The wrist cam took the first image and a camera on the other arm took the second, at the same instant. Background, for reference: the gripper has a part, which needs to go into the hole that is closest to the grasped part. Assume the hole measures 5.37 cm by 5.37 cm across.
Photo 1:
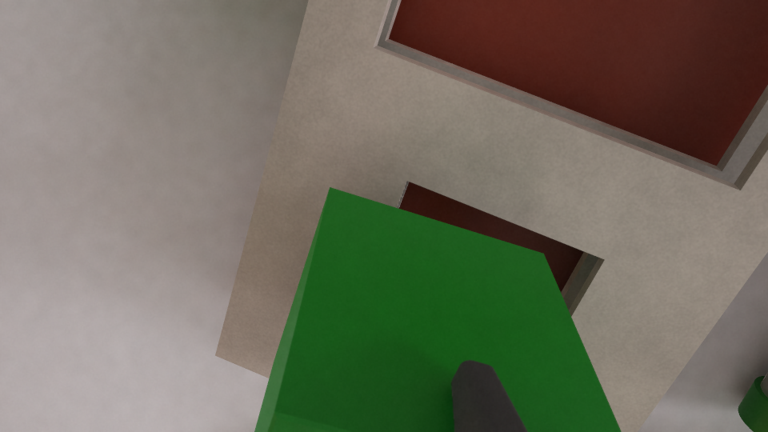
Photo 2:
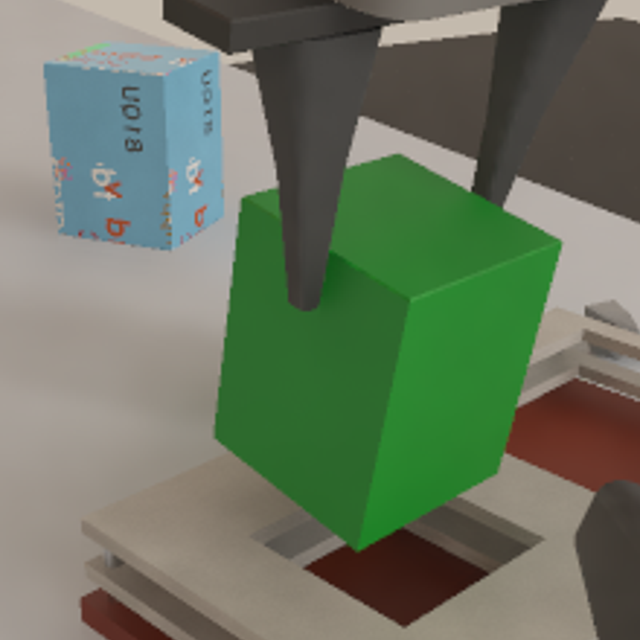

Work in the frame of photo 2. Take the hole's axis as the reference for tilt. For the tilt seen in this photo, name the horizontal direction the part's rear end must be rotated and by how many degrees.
Left, 8°
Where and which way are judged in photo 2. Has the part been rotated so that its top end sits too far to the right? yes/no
yes
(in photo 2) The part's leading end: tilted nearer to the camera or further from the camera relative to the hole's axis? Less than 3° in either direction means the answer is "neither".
Further
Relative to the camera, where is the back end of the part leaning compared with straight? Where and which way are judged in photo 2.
Toward the camera
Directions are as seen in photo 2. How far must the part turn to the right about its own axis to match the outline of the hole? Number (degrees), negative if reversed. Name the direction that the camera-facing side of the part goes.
0
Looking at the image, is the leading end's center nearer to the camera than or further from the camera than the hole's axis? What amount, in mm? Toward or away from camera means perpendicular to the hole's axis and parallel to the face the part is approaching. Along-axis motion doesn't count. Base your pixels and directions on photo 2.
11.6 mm further
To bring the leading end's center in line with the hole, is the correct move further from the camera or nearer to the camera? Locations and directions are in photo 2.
Nearer
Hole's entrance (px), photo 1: (465, 302)
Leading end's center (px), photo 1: (401, 308)
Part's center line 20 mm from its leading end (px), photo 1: (402, 362)
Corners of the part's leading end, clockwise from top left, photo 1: (329, 186), (543, 252), (460, 409), (274, 359)
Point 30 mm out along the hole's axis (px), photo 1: (454, 370)
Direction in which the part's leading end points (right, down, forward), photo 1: [0.02, -0.45, 0.89]
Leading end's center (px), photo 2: (356, 457)
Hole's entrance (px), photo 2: (397, 537)
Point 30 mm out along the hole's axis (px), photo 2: (401, 433)
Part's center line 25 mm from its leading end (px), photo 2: (372, 377)
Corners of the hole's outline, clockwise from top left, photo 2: (247, 536), (391, 464), (546, 538), (404, 628)
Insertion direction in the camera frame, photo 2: [0.00, 0.89, 0.45]
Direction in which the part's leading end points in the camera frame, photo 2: [-0.14, 0.81, 0.57]
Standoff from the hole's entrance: 16.5 mm
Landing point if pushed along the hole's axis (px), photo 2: (355, 512)
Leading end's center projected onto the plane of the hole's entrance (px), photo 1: (412, 277)
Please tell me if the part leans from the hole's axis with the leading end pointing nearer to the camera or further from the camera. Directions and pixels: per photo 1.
Nearer
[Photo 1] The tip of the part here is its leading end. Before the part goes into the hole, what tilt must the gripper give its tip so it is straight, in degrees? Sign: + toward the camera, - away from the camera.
-2°
